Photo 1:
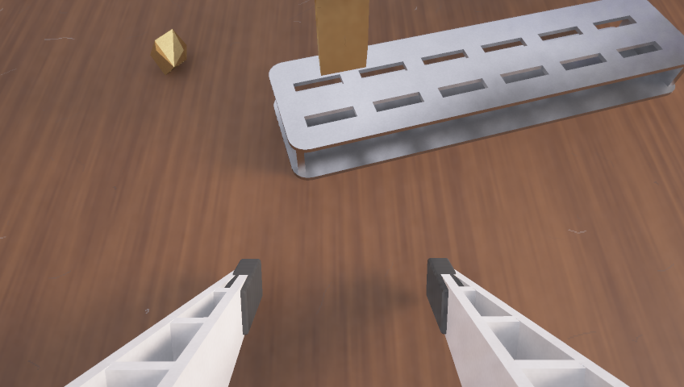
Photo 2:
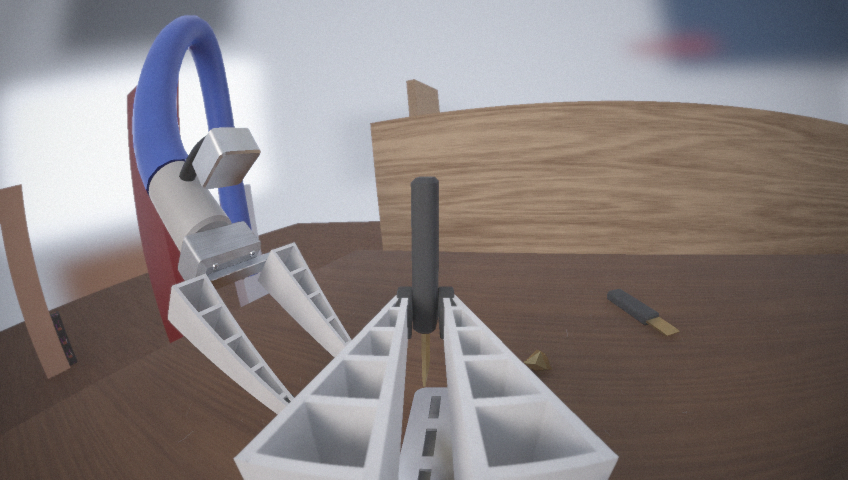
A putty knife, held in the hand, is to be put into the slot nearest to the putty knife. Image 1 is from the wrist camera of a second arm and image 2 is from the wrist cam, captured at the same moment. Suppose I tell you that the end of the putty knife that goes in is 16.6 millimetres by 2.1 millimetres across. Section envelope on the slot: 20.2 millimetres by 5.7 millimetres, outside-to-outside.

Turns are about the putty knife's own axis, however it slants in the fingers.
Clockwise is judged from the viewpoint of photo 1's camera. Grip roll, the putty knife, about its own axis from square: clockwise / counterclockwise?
Clockwise
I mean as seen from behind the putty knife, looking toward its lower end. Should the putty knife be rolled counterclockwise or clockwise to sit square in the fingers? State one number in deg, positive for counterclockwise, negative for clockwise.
7
